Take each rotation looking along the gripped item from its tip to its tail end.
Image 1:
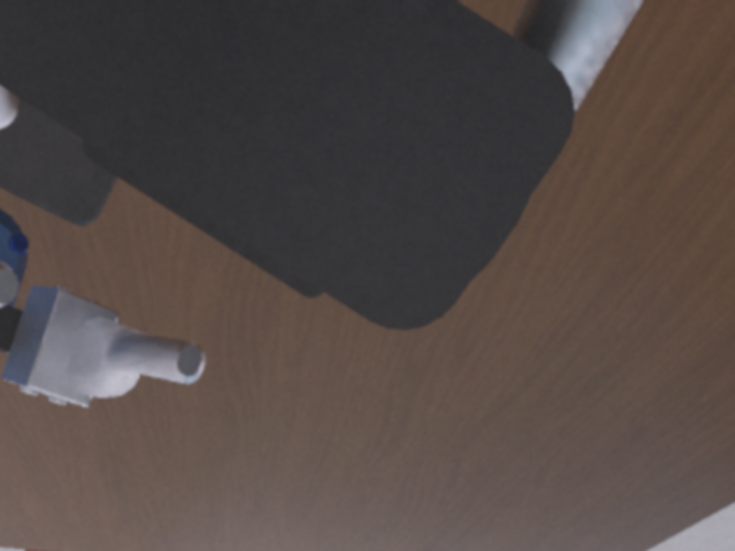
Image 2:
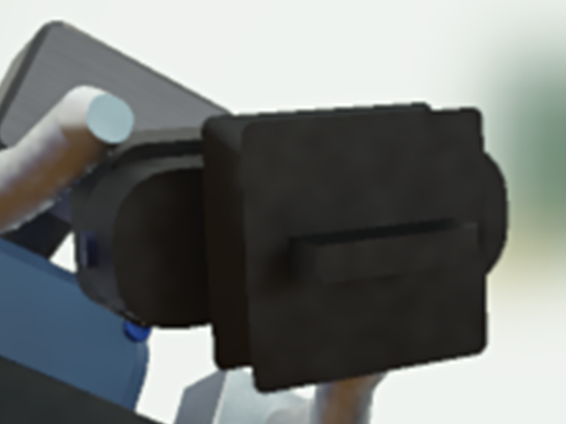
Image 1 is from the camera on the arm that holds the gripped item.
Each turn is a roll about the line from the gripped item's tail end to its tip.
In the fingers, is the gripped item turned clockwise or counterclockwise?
counterclockwise
